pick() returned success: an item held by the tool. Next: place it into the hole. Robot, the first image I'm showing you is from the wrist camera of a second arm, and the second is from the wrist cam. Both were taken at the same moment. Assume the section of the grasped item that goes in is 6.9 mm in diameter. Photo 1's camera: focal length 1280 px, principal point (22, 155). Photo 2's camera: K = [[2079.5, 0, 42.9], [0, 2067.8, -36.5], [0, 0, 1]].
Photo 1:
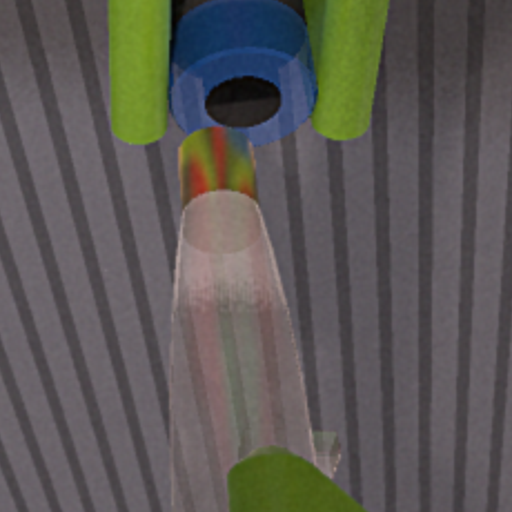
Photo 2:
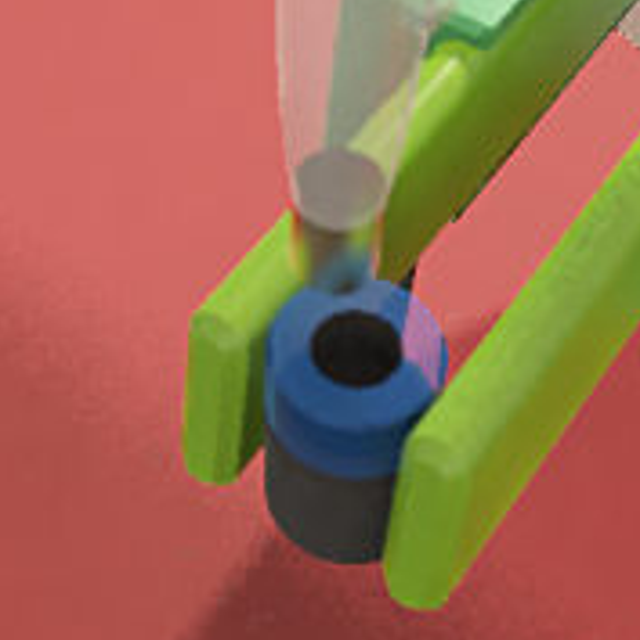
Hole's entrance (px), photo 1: (243, 102)
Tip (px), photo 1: (215, 150)
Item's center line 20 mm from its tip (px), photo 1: (230, 324)
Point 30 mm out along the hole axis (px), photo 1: (274, 368)
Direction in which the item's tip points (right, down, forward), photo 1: [0.04, -0.72, 0.69]
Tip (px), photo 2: (333, 262)
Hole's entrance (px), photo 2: (356, 348)
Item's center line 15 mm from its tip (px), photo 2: (343, 133)
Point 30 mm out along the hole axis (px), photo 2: (371, 109)
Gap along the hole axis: 7.4 mm
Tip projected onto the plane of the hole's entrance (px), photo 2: (330, 316)
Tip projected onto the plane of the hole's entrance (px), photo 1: (209, 92)

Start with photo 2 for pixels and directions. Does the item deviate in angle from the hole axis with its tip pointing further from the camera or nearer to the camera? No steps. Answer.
Nearer

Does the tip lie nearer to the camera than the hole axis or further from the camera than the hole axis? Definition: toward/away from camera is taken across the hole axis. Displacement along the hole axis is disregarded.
Further

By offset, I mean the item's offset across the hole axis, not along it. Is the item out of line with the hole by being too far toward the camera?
No
